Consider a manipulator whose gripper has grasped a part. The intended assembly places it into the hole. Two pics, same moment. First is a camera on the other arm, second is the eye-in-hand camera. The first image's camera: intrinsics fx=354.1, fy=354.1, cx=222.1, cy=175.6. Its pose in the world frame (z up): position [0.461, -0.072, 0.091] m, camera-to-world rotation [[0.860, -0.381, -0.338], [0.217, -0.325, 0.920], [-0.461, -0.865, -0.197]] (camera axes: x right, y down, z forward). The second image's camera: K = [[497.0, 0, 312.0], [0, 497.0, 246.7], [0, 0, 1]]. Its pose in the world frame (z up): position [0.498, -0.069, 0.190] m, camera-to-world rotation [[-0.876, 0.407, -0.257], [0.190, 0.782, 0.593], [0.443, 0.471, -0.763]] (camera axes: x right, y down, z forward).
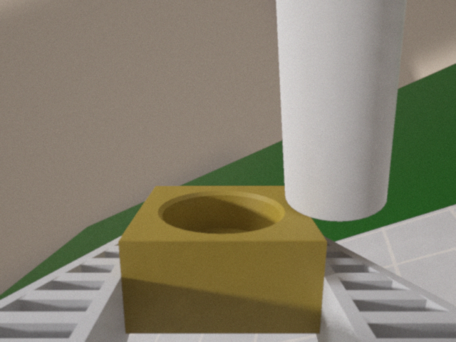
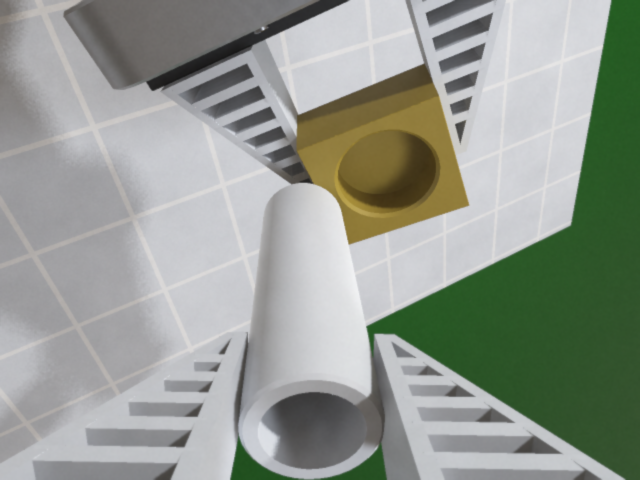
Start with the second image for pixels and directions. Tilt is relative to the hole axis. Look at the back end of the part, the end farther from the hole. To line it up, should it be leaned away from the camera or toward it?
Away
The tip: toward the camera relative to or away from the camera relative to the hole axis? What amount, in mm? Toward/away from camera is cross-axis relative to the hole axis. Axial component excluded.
Away, 11.9 mm
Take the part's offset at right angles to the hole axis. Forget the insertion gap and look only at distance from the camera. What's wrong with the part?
Too far from the camera.
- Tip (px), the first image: [334, 193]
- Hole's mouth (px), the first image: [221, 208]
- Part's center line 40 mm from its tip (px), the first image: [337, 47]
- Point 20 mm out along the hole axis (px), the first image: [221, 138]
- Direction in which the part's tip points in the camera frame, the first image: [0.12, 0.89, 0.45]
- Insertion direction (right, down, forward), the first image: [0.00, 0.97, 0.25]
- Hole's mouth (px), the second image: [387, 176]
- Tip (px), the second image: [302, 220]
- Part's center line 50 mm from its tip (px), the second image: [306, 300]
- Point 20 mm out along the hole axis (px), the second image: [395, 213]
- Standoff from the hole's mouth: 3.5 mm
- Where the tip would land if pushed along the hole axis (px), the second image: [302, 213]
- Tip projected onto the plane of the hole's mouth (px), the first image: [333, 205]
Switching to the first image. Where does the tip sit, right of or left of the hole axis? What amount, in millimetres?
Right, 31.4 mm
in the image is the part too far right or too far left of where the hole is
too far right
